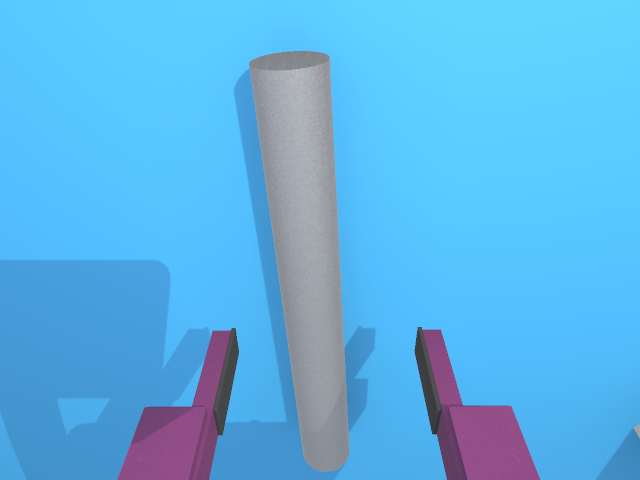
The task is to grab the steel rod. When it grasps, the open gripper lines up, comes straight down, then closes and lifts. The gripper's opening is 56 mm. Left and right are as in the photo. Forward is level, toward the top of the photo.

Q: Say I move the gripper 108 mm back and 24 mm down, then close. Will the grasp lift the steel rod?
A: No

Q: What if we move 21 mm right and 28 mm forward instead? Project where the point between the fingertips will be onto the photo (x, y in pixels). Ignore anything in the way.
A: (400, 266)

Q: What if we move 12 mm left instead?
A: (288, 339)

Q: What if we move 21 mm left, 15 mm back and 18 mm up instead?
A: (256, 418)
